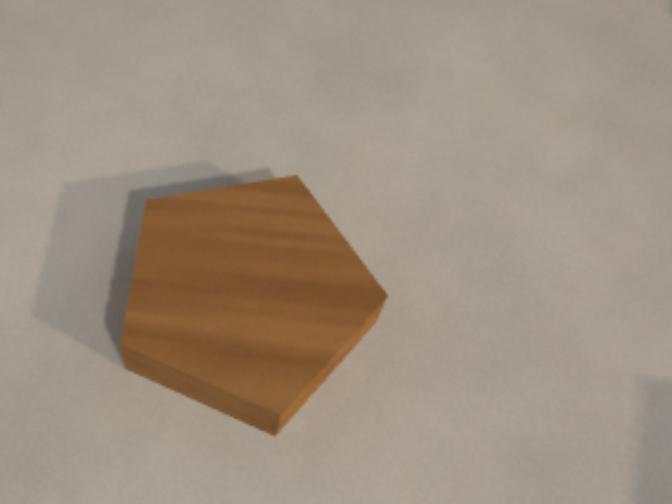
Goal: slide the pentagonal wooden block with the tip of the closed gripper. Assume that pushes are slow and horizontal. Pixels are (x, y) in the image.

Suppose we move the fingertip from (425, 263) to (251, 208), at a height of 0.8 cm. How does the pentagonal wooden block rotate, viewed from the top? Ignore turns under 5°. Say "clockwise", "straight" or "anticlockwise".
anticlockwise
